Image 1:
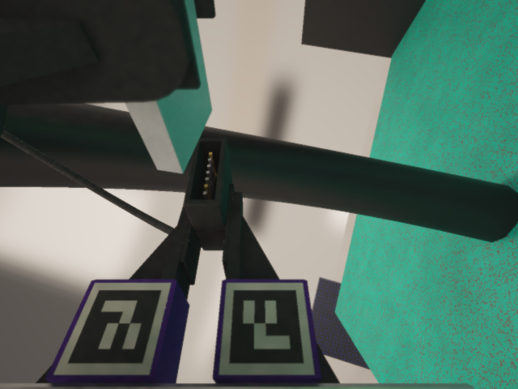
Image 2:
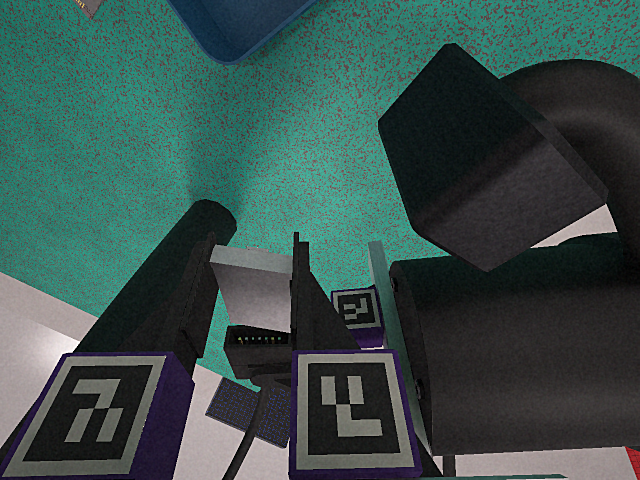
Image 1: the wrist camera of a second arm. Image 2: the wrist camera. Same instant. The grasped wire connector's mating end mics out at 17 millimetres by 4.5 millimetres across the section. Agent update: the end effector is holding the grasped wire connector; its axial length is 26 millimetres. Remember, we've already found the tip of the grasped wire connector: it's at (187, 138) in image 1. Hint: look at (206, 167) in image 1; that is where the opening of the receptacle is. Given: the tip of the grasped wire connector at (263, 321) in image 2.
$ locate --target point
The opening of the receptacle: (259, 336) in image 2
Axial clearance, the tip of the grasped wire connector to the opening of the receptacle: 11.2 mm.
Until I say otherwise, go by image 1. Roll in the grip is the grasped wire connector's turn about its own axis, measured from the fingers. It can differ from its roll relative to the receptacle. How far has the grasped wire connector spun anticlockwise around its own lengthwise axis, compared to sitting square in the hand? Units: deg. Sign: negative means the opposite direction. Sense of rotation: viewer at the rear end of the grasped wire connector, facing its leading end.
-11
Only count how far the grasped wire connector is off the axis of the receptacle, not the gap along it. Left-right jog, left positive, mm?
-2.2 mm
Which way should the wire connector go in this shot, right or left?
It should go right.
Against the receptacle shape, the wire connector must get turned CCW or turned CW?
CCW
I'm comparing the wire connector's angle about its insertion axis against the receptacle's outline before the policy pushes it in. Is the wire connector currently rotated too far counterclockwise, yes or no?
No.
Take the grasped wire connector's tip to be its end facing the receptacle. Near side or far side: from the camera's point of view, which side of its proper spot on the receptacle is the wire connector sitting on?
Near side
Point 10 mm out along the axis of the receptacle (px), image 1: (198, 133)
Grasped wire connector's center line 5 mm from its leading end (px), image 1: (181, 115)
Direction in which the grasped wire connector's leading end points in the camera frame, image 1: [0.00, 0.56, 0.83]
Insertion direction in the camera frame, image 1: [0.00, 0.56, 0.83]
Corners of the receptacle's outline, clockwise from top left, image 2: (230, 328), (288, 328), (288, 344), (227, 344)
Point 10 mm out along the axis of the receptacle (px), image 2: (255, 319)
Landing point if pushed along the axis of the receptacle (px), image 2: (267, 340)
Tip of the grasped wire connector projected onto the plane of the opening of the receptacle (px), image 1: (199, 176)
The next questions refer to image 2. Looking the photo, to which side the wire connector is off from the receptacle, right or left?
Right
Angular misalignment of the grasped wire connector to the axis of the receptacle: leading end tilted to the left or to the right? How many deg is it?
0°
